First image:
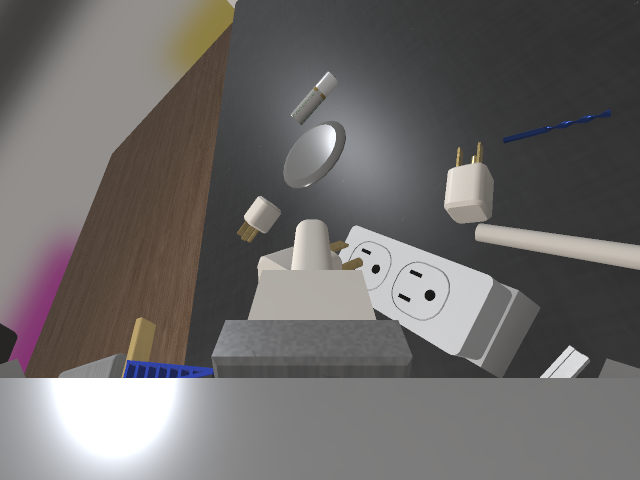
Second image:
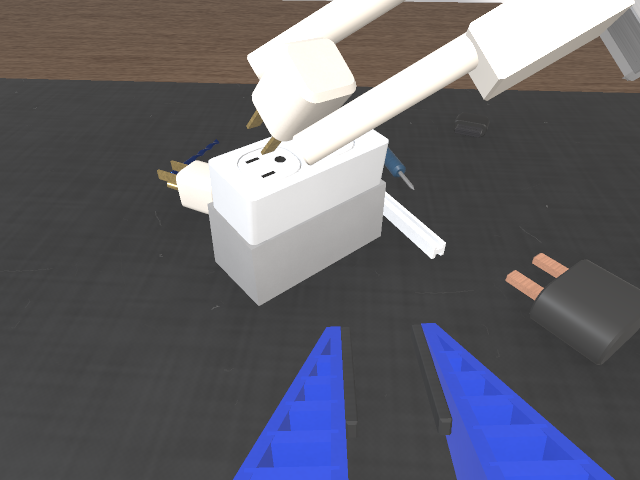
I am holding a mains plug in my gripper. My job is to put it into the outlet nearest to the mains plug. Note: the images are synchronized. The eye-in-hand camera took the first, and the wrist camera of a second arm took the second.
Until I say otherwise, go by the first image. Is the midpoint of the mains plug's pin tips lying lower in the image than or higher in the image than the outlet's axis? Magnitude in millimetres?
0 mm

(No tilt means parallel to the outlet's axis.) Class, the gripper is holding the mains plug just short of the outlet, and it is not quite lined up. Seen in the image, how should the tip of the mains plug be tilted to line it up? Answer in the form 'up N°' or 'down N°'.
down 33°

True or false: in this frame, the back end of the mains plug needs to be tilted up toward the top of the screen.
True

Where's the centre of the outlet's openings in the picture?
(367, 265)

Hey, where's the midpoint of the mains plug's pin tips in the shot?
(351, 257)

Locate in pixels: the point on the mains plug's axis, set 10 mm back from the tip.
(337, 263)

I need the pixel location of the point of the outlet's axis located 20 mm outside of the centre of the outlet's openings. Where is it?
(344, 254)

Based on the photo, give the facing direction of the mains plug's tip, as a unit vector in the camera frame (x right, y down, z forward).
[0.76, -0.26, 0.60]

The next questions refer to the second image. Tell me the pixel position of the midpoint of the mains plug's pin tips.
(269, 136)

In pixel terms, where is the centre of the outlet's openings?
(269, 163)

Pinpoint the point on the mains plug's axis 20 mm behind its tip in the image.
(288, 110)

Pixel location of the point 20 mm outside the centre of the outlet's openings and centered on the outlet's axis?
(269, 124)

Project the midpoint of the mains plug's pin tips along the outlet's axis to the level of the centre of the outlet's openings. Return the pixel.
(269, 163)

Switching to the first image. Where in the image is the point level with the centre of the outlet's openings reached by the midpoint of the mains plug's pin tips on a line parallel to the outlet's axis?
(367, 265)

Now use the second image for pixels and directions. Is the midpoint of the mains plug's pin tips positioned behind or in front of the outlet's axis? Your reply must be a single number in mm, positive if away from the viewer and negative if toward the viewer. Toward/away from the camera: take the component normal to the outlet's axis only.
0

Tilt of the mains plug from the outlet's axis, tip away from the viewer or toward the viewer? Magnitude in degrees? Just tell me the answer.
26° away

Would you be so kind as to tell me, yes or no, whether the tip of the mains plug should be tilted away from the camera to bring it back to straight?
No
